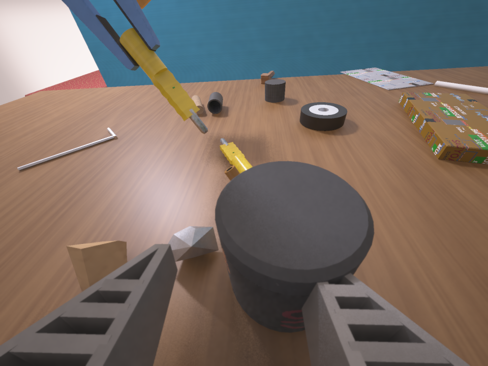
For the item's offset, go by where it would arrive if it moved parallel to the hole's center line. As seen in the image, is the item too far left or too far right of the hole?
Too far right
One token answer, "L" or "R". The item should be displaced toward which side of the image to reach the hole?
L
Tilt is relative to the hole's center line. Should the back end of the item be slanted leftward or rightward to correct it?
It should be slanted rightward.
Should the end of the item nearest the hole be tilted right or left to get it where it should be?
left
